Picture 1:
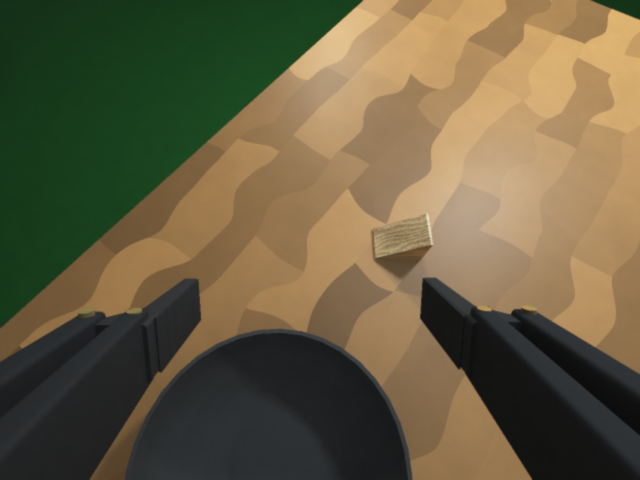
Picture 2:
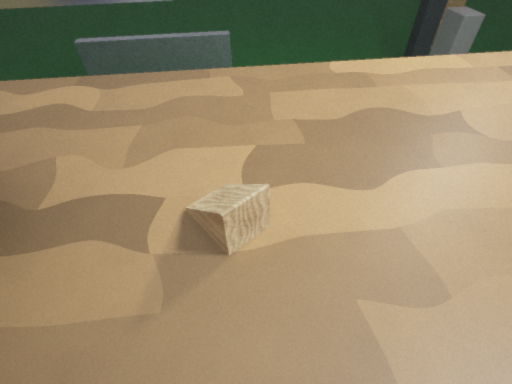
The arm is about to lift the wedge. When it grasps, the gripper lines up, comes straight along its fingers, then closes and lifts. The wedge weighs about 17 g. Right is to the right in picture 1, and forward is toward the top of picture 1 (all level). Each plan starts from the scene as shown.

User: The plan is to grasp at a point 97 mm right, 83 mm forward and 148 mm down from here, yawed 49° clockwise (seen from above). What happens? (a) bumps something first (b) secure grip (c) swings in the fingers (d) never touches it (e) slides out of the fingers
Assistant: e

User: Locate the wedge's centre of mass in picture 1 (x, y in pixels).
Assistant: (406, 239)

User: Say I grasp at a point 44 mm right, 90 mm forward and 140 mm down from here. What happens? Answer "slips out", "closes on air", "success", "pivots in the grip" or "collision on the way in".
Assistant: collision on the way in

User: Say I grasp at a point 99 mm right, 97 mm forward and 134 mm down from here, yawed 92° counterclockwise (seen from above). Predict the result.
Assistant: It's held firmly, and lifts cleanly.

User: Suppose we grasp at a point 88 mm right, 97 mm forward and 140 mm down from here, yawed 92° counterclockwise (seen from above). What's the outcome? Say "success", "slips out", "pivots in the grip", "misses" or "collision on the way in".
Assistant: success

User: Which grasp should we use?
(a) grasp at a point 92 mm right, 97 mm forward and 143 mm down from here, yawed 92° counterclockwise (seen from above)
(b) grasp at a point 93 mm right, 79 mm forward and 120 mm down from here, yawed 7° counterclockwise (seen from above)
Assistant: (a)

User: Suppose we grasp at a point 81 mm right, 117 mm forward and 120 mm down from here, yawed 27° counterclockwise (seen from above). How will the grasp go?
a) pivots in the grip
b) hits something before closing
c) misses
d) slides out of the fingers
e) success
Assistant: c
